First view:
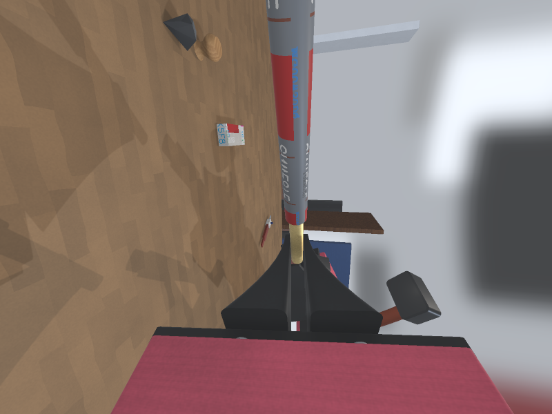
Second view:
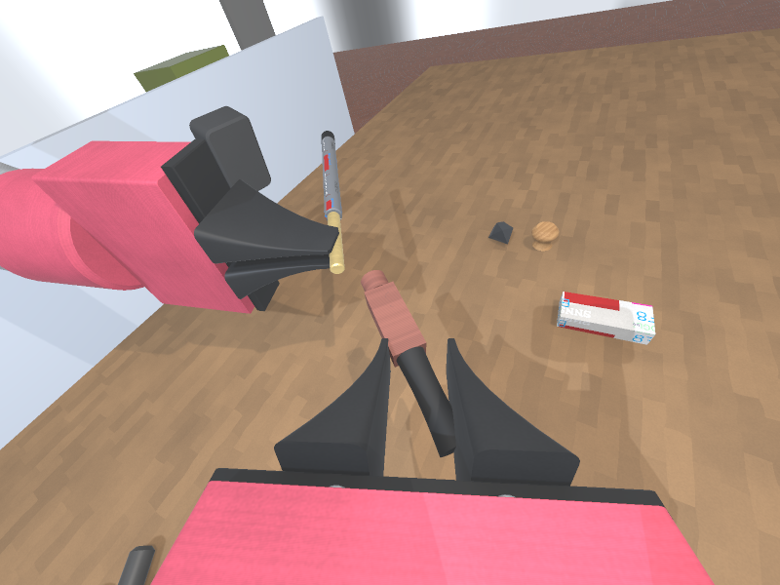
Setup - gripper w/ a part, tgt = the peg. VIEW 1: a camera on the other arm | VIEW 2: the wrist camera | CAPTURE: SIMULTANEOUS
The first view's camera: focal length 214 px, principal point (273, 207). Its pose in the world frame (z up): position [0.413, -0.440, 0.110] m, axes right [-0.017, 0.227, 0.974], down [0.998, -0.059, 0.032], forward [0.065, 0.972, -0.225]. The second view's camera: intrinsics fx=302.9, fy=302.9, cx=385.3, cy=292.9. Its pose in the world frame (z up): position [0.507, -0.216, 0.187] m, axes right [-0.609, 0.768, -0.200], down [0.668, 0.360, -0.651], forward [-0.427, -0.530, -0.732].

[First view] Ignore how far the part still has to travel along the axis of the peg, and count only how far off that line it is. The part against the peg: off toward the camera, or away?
away
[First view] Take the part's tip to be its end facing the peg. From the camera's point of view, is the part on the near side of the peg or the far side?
The far side.
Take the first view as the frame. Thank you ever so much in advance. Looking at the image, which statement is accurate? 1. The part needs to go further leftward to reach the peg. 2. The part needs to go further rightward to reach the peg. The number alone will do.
2
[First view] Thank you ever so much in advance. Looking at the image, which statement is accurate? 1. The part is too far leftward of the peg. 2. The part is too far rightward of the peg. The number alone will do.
1
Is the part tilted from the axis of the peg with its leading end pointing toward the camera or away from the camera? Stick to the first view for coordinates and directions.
Toward
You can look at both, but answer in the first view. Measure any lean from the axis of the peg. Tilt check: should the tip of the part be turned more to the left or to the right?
left
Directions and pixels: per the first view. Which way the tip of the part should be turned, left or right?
It should be turned to the left.
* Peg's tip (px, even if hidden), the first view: (297, 259)
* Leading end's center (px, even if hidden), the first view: (293, 242)
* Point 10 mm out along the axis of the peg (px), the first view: (297, 266)
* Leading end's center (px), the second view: (372, 278)
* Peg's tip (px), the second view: (337, 269)
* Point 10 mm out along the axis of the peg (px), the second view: (338, 285)
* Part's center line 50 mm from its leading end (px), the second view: (419, 374)
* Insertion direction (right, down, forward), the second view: [-0.15, -0.76, 0.64]
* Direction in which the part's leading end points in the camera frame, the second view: [-0.37, -0.73, 0.58]
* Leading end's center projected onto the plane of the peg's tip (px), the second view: (370, 268)
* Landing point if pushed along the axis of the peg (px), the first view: (292, 237)
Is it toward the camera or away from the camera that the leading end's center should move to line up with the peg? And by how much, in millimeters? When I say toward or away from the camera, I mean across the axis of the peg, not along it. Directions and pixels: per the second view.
Toward, 1 mm
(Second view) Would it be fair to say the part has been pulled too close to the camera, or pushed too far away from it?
pushed
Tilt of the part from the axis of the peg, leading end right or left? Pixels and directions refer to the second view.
Left
